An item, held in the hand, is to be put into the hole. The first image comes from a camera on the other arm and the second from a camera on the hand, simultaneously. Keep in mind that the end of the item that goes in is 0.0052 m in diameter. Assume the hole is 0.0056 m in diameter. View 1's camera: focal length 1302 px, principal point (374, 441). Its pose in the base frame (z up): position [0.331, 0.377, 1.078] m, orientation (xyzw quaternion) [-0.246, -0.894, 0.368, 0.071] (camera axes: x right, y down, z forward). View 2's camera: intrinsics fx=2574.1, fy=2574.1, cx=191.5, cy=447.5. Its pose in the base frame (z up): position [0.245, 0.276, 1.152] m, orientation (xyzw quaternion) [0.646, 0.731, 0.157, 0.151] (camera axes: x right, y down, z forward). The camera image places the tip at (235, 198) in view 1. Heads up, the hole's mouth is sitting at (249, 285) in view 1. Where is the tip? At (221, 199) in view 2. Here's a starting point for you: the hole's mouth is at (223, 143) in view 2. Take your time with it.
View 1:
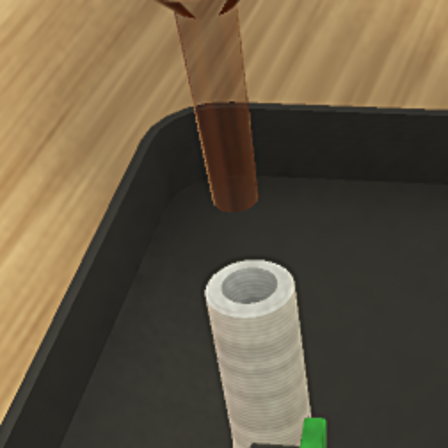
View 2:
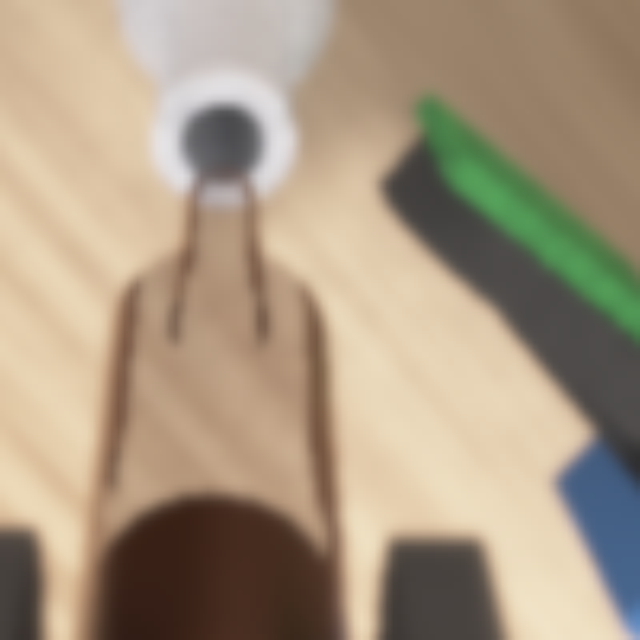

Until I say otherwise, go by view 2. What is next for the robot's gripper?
It's lined up and straight, so push it straight in.
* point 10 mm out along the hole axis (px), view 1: (236, 201)
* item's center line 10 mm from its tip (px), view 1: (220, 103)
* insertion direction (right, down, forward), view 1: [0.05, 0.69, 0.72]
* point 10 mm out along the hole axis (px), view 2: (221, 197)
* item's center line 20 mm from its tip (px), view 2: (218, 329)
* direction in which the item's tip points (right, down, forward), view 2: [0.02, -0.43, 0.90]
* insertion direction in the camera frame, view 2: [0.02, -0.43, 0.90]
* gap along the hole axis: 10.3 mm
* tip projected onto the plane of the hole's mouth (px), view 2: (223, 143)
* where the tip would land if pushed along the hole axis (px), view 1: (249, 285)

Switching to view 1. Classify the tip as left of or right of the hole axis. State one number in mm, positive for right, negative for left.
0.0
